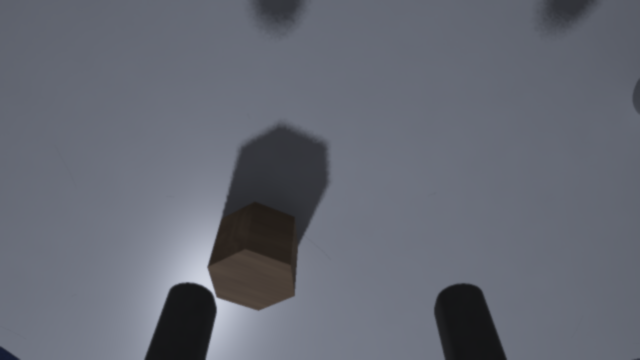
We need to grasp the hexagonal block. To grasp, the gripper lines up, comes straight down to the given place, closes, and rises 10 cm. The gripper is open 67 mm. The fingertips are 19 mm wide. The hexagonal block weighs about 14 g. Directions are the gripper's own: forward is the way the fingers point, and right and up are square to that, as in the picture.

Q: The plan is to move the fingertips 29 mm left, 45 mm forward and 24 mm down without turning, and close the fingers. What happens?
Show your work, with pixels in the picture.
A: Open fingertips: (179, 250) and (336, 250)
Their height above the table: 8 mm
Way in: clear.
The fingers overlap it by 19 mm from their tips.
Width at the pads: 31 mm
Once gripped, the pads press on it head-on.
Weight: about 14 g
Center of mass: (256, 256), 3 mm horizontally from the middle of where it's gripped
The pads can hold that.
Answer: It's held firmly, and lifts cleanly.
